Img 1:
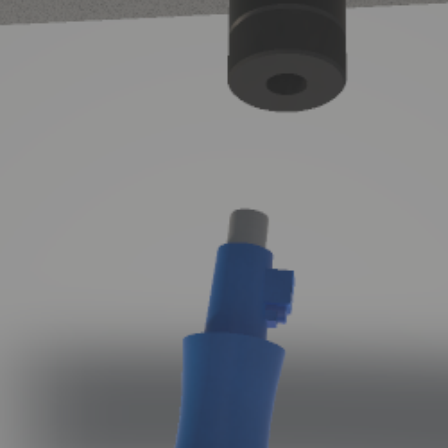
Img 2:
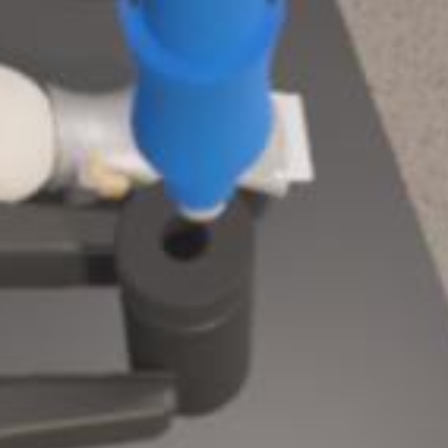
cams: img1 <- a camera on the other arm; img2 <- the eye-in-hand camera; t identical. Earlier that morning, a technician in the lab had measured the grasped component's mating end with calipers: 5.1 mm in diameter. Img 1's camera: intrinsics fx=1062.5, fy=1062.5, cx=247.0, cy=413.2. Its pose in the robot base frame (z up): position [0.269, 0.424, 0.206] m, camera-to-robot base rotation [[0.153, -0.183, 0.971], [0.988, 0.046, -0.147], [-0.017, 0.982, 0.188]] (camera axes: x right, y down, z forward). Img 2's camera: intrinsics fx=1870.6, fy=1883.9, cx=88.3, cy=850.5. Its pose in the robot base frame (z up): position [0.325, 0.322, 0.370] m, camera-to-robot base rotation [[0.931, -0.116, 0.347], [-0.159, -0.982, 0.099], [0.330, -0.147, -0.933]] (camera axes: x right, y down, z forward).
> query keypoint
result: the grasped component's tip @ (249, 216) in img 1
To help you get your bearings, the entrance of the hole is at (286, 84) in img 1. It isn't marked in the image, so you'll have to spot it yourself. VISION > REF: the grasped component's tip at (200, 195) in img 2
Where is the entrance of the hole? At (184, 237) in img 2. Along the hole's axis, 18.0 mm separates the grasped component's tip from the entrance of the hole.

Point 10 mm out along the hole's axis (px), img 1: (286, 154)
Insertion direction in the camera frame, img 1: [0.01, -0.98, 0.22]
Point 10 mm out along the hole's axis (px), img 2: (182, 192)
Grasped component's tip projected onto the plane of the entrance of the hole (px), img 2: (202, 276)
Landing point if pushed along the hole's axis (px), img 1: (251, 91)
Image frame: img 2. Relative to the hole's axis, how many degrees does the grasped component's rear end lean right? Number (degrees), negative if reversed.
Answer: 1
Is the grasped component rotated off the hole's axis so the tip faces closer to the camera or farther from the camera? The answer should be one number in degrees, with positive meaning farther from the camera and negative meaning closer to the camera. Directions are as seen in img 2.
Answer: 6
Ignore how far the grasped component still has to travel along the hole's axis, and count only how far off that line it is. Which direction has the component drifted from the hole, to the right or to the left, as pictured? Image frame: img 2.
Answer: It has drifted to the right.
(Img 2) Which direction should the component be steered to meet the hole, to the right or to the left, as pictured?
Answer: It should be steered to the left.
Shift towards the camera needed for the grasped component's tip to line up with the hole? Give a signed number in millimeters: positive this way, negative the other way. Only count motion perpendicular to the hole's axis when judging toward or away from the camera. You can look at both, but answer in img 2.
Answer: -5
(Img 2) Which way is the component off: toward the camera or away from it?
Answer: Toward the camera, 5 mm.
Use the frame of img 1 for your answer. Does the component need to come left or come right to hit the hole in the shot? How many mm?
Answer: Right, 5 mm
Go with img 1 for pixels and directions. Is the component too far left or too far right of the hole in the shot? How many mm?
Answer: Left, 5 mm
